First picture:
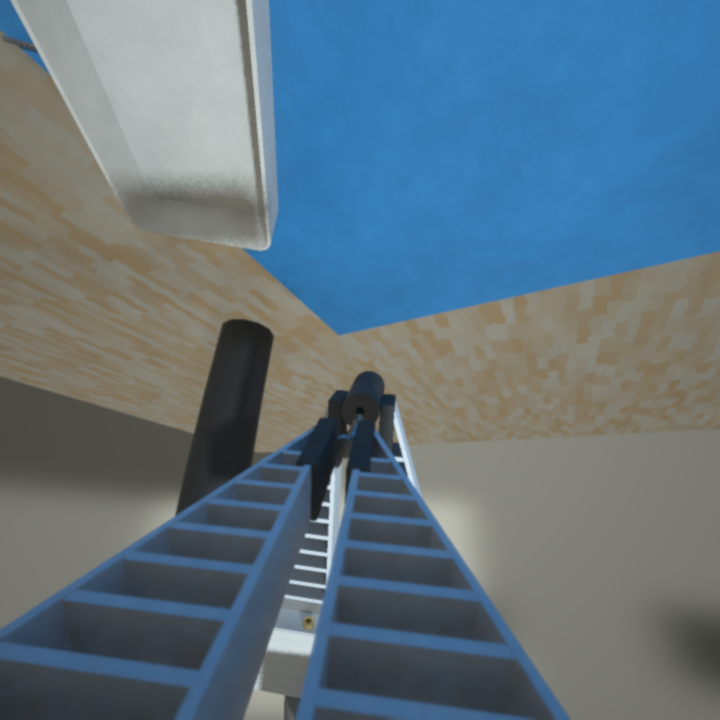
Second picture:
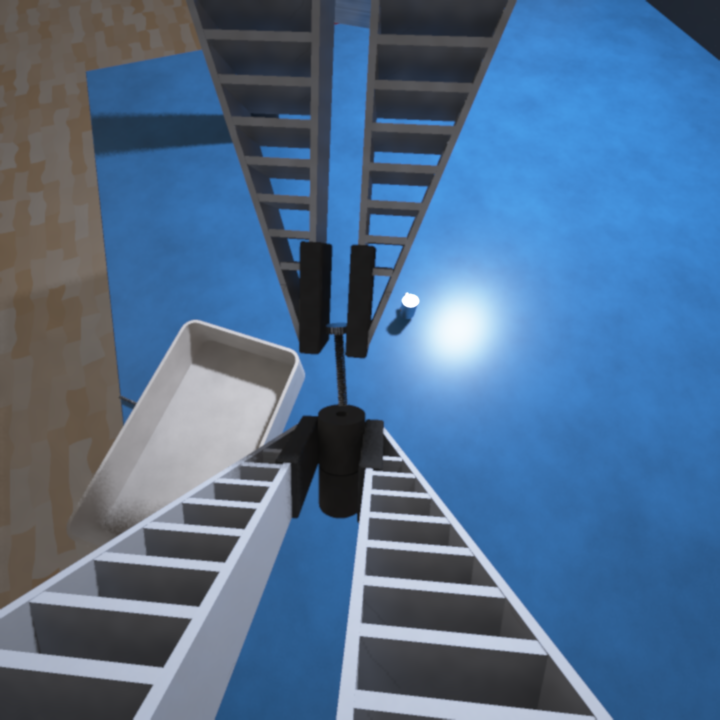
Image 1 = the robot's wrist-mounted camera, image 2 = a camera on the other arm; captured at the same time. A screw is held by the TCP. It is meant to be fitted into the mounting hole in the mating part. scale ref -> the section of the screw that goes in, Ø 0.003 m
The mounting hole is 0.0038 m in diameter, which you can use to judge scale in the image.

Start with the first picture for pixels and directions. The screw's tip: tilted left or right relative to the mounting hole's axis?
Right
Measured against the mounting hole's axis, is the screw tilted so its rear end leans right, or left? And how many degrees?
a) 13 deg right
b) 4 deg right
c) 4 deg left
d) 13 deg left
c
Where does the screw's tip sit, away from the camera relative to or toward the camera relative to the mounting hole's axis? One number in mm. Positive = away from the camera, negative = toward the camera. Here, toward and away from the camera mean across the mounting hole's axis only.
0.9
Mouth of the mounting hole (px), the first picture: (360, 411)
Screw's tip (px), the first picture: (359, 417)
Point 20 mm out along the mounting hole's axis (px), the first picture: (352, 433)
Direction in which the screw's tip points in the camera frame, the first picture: [0.20, -0.22, 0.95]
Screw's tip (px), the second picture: (343, 404)
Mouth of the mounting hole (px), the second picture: (341, 413)
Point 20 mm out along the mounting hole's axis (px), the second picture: (342, 352)
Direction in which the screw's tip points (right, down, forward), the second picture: [0.04, 0.96, 0.29]
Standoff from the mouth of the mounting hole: 3.7 mm
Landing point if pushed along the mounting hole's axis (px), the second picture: (342, 415)
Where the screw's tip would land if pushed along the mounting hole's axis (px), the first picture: (361, 414)
